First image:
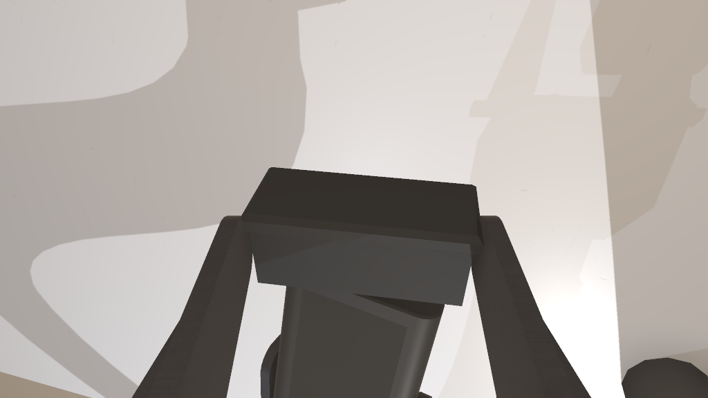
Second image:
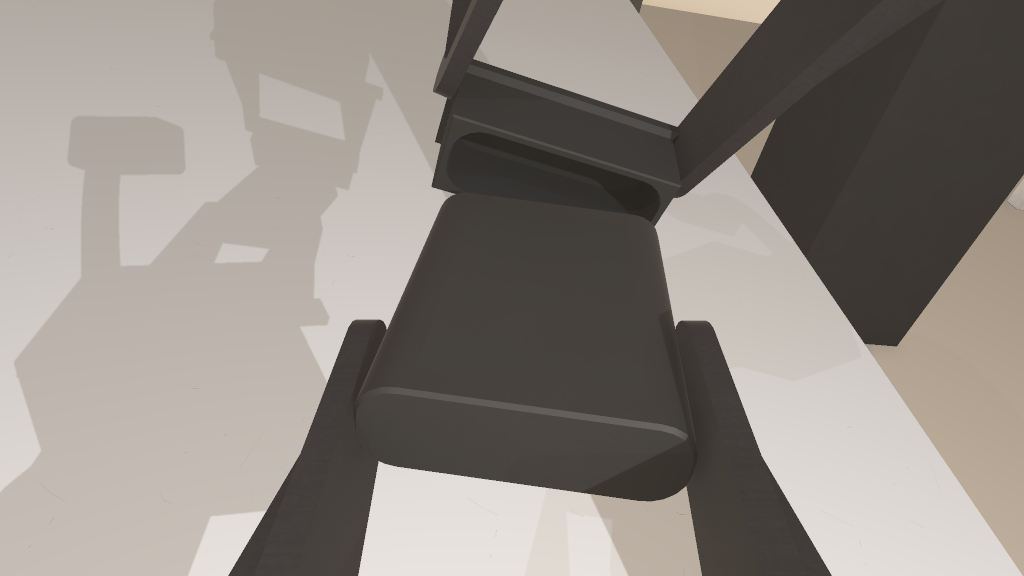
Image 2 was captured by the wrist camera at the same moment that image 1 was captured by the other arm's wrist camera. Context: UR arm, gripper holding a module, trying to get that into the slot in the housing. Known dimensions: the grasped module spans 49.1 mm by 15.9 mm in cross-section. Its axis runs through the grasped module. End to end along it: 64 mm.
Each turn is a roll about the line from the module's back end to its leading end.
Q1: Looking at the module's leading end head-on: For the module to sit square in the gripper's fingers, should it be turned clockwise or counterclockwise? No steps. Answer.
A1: clockwise
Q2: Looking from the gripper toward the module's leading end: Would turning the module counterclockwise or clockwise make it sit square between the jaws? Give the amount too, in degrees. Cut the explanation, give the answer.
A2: counterclockwise, 6°
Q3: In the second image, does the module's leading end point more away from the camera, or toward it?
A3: away
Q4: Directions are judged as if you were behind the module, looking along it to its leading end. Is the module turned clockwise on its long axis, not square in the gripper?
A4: yes
